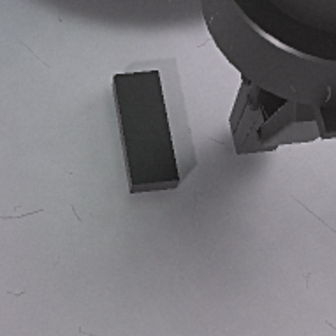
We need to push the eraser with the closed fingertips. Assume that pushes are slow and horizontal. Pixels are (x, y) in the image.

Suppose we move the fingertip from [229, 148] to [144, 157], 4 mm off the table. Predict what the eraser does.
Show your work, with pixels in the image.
In the image, it goes mostly left.
The center of mass is at [144, 130].
The push's line passes below the center of mass.
Pushing left, below the center of mass, turns it clockwise.
Answer: It slides, and turns clockwise by about 35° (seen from above).
